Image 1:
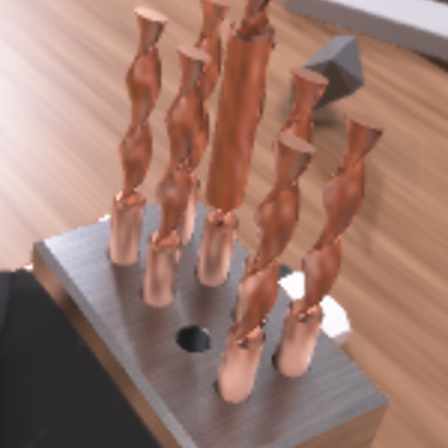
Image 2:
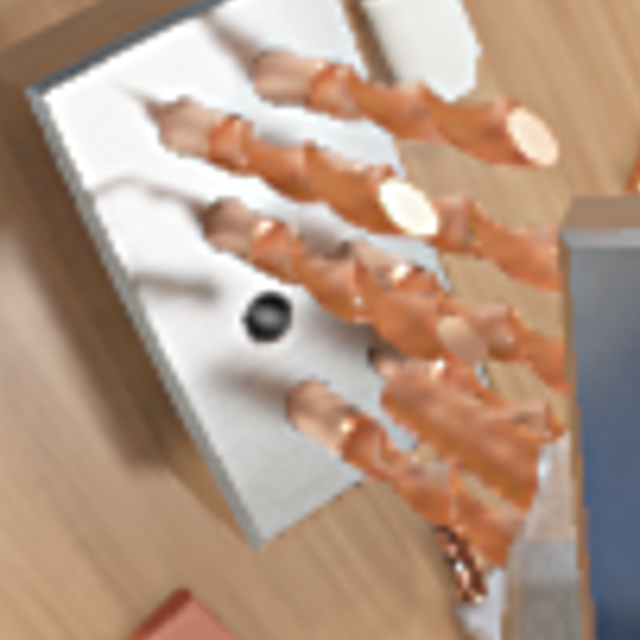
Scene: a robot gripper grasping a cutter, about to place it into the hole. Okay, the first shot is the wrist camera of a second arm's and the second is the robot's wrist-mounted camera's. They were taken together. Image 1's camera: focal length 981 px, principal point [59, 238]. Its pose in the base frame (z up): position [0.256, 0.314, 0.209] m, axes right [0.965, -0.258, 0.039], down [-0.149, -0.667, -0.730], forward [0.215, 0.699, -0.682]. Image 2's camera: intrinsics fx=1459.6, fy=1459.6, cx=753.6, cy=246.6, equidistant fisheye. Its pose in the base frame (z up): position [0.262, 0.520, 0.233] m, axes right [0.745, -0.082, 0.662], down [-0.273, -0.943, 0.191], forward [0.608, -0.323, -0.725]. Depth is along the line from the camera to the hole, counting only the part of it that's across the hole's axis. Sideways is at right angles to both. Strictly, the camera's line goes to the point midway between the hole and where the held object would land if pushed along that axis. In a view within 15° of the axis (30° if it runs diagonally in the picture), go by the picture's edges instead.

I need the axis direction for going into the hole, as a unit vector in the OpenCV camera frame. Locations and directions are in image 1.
[-0.04, 0.73, 0.68]
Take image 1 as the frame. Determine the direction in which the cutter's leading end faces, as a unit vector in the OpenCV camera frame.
[-0.01, 0.72, 0.69]
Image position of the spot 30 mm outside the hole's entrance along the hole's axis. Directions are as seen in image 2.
[358, 371]
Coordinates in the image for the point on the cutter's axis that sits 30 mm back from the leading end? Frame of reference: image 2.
[531, 473]
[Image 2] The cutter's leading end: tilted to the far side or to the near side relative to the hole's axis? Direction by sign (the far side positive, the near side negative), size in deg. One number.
+1
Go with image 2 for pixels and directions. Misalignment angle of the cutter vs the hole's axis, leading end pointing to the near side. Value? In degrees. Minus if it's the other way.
-1
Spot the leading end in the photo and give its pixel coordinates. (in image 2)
[405, 393]
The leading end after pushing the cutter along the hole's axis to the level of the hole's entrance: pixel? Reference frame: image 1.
[196, 337]
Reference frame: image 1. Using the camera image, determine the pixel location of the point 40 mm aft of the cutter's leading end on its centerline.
[252, 28]
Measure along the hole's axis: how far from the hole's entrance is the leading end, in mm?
41.7 mm
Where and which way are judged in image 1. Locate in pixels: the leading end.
[223, 200]
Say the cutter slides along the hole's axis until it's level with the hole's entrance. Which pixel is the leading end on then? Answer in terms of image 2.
[272, 315]
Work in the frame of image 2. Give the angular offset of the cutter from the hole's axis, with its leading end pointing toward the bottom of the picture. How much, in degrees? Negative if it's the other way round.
-2
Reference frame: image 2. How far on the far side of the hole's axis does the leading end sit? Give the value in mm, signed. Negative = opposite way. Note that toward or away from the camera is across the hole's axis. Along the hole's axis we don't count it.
+0.3
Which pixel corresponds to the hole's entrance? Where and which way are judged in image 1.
[193, 338]
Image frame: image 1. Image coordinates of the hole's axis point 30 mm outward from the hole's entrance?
[212, 244]
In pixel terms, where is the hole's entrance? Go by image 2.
[268, 318]
